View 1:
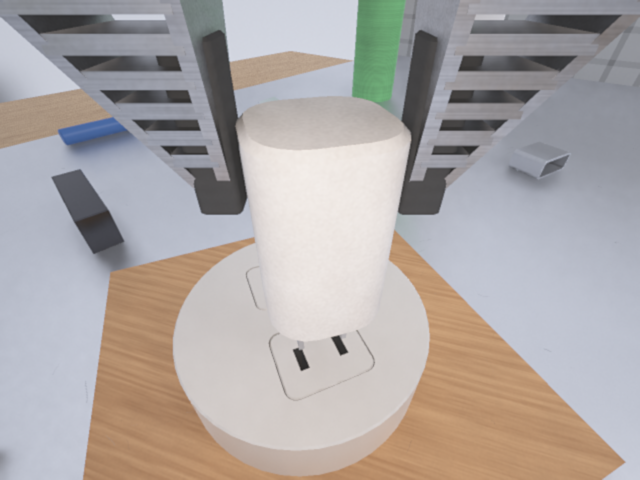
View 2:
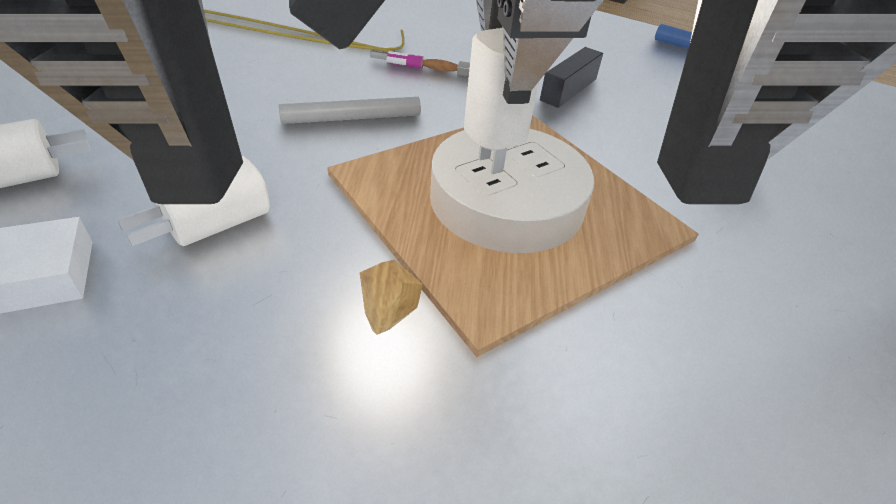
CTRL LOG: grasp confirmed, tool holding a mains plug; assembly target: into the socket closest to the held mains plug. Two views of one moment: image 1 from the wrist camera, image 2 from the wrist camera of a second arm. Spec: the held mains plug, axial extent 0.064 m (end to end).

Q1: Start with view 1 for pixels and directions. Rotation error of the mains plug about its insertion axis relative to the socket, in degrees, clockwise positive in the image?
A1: +6.6

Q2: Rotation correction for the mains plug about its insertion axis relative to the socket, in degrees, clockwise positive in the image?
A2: -6.6

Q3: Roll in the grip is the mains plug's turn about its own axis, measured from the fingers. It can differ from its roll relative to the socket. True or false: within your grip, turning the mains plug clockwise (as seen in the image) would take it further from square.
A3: False

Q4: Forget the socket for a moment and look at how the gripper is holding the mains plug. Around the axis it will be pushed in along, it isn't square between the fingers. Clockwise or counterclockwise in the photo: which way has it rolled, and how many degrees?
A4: counterclockwise, 16.2 degrees

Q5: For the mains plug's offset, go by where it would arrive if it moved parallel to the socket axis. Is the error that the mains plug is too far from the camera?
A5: Yes

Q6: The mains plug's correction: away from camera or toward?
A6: Toward the camera.
